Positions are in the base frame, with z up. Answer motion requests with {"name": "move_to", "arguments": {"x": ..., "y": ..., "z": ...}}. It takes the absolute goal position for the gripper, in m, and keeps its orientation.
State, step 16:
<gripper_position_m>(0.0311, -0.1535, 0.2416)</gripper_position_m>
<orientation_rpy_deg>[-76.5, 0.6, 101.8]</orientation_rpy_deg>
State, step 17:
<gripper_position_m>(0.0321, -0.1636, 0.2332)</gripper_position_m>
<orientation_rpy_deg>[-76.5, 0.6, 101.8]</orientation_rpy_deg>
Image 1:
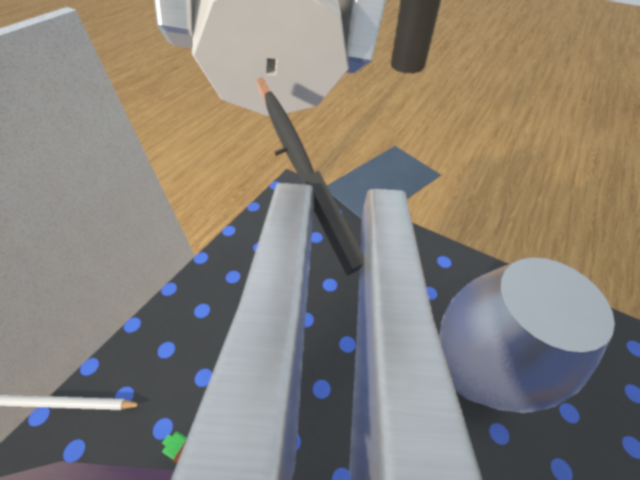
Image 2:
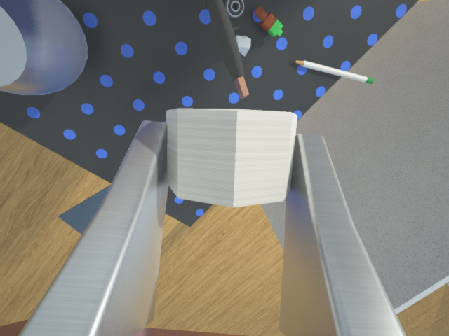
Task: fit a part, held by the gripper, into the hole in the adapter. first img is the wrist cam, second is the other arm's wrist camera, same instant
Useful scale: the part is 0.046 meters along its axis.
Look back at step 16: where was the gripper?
(0.0311, -0.1535, 0.2416)
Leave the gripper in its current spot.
{"name": "move_to", "arguments": {"x": 0.0321, "y": -0.1636, "z": 0.2332}}
